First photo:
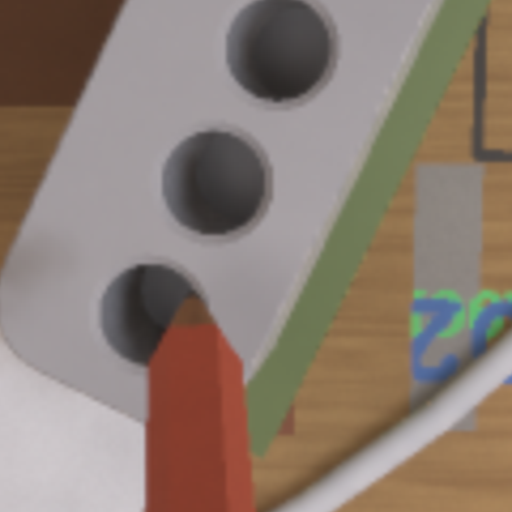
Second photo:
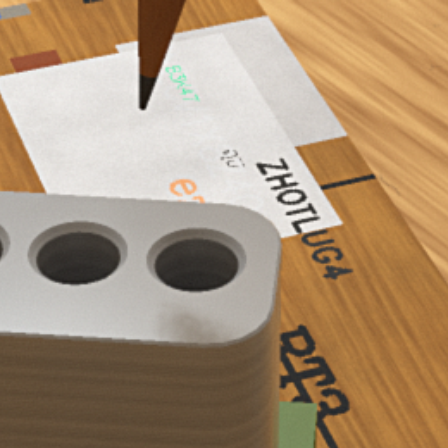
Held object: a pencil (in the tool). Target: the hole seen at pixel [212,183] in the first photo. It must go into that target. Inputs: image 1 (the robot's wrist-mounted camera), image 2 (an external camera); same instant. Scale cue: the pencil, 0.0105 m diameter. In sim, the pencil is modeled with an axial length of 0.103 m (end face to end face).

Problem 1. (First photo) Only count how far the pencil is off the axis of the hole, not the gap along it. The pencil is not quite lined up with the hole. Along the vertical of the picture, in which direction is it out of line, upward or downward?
Downward
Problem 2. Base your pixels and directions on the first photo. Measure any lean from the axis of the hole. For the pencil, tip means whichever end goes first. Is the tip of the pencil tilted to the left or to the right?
The tip is tilted to the left.
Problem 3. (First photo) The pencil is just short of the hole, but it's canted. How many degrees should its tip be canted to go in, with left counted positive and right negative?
-7°
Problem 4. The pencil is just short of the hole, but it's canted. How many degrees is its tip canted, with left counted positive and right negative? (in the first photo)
+7°
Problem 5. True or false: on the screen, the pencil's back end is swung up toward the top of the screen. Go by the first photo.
False
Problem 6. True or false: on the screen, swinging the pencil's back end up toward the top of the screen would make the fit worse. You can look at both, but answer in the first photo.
False
